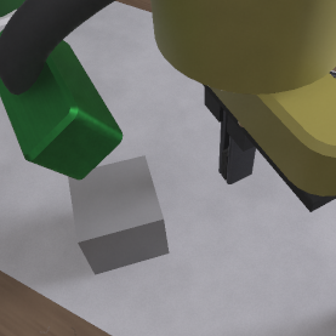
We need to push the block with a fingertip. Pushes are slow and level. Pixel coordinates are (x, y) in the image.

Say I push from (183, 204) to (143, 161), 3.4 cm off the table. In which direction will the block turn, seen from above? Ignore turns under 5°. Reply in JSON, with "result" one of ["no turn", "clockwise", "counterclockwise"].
{"result": "counterclockwise"}
